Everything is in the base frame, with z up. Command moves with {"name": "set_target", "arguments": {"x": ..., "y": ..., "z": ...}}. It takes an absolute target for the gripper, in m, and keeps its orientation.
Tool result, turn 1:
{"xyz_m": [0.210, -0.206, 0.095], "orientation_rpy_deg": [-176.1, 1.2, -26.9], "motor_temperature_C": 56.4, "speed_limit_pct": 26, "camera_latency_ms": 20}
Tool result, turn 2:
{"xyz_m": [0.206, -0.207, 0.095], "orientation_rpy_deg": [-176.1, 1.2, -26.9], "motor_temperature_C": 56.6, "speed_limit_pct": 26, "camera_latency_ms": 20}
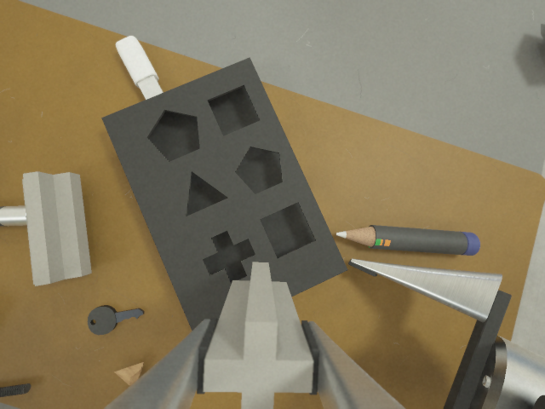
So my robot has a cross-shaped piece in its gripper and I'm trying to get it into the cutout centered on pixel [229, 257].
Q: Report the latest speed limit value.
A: 26%
